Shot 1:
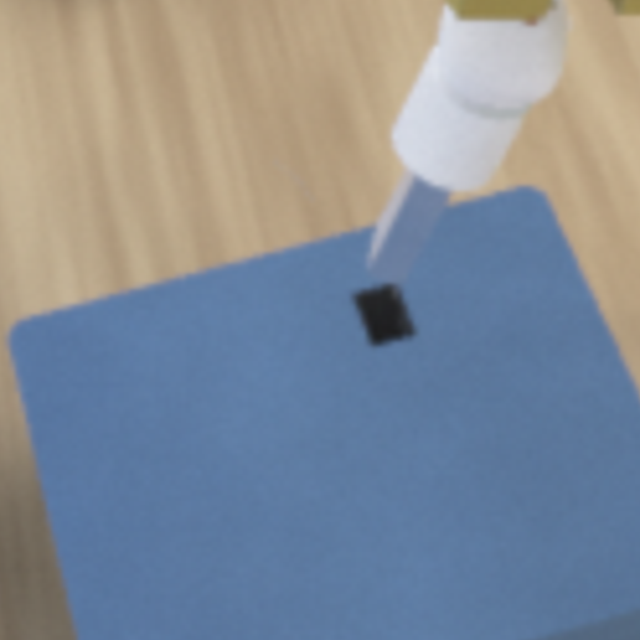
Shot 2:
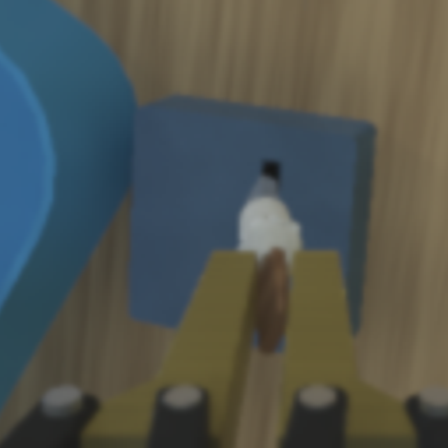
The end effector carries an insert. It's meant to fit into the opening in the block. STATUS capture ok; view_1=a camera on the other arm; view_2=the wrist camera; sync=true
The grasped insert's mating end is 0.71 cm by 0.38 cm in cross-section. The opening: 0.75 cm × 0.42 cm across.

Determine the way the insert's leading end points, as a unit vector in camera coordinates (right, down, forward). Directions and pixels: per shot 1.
[-0.36, 0.63, 0.69]
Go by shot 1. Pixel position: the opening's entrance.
(384, 314)
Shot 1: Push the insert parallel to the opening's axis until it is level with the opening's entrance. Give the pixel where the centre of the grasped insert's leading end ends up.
(397, 316)
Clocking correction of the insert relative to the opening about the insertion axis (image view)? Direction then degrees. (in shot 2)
CCW 24 deg
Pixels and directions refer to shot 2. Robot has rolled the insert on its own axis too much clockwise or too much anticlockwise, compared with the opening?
clockwise
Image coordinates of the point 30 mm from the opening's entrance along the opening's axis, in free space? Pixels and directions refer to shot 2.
(217, 211)
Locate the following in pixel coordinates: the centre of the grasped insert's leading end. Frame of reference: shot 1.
(388, 258)
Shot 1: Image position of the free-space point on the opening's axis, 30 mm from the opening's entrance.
(349, 90)
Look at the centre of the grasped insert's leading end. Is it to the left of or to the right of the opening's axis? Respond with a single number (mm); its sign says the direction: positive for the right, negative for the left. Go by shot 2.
1.1
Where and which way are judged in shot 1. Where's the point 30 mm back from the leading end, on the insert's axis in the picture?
(501, 40)
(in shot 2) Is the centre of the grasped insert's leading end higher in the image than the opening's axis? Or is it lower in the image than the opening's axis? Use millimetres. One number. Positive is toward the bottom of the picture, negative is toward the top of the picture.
0.9
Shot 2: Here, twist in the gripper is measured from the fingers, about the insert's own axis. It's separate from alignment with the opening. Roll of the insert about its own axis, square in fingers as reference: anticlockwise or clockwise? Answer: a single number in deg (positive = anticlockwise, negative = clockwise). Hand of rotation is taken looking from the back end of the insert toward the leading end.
-27
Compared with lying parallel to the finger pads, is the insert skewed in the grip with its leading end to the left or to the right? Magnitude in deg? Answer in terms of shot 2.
left, 6°
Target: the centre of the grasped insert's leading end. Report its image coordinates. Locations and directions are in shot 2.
(261, 190)
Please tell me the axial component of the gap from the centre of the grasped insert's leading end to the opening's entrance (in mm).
8.4 mm
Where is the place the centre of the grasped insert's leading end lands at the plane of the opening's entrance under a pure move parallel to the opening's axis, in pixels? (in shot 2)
(274, 181)
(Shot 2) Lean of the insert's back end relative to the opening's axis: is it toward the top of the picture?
no
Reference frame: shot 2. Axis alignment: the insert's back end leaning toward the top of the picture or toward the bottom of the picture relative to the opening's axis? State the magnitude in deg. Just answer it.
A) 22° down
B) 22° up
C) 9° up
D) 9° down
D
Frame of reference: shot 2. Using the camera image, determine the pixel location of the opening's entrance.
(270, 177)
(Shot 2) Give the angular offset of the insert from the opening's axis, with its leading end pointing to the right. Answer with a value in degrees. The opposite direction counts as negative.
-25
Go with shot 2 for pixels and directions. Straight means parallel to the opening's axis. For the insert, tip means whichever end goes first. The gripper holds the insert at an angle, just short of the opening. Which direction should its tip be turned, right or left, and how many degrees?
Right, 25 degrees
